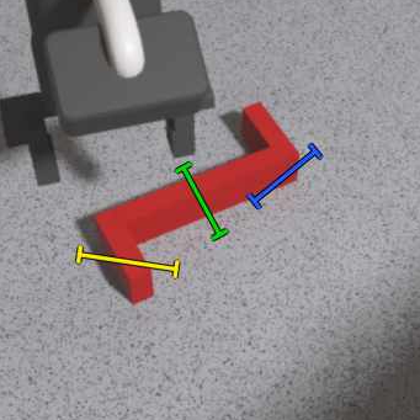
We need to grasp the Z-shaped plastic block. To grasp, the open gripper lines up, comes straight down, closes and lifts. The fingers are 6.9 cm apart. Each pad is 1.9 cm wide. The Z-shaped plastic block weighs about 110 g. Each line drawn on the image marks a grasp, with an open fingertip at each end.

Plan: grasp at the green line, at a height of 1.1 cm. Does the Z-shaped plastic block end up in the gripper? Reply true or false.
true
